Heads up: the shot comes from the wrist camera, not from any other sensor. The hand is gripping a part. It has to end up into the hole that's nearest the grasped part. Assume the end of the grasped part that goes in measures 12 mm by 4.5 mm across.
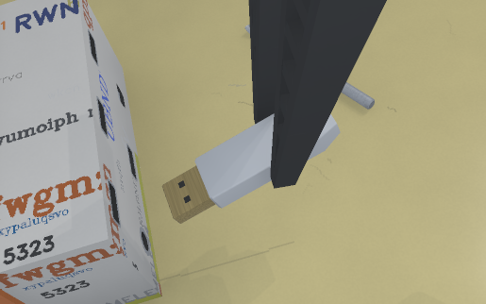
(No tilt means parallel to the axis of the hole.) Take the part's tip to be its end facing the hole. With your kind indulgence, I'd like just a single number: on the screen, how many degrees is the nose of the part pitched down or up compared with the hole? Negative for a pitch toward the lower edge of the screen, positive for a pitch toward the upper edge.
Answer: -12°
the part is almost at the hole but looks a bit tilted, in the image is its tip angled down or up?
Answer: its tip is angled down.
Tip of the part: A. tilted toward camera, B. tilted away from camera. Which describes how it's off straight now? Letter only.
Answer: B
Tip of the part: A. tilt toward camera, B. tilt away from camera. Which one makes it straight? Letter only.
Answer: A
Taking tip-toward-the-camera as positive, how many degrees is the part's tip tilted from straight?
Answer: -6 degrees
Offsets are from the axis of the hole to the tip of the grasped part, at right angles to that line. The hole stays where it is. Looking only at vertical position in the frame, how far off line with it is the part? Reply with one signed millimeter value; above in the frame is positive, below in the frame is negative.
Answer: -5 mm
